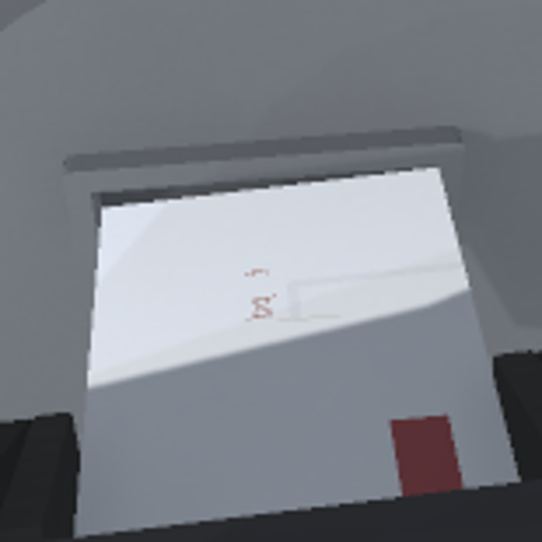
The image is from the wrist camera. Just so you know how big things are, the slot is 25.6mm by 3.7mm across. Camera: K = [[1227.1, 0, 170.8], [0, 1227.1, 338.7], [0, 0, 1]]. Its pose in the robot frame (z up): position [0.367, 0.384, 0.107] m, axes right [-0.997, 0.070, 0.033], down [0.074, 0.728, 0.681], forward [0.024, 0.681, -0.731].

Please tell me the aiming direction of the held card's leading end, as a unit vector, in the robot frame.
[-0.04, 0.01, -1.00]
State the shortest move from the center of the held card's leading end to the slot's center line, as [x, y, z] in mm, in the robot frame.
[-0.1, 5.3, 0.0]
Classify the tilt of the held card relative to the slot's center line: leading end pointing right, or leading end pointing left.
Right
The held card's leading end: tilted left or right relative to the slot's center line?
Right
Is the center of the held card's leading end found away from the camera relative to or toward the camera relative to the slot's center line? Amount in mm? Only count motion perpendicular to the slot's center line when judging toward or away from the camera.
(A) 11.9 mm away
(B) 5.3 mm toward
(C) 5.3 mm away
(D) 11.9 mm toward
B
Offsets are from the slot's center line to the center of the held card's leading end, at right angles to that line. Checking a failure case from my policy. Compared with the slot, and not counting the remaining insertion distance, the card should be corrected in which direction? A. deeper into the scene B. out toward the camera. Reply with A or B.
A
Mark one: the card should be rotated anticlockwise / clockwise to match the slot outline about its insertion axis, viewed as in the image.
clockwise
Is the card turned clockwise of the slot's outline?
No.
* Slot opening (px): (264, 204)
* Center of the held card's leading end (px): (269, 198)
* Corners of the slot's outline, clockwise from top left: (99, 197), (428, 172), (425, 210), (104, 234)
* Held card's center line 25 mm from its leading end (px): (290, 459)
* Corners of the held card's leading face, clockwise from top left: (102, 206), (437, 165), (438, 189), (107, 229)
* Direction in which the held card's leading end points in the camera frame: [0.01, -0.68, 0.73]
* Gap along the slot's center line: 6.3 mm
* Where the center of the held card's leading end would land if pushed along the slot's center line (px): (261, 148)
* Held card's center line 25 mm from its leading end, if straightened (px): (308, 460)
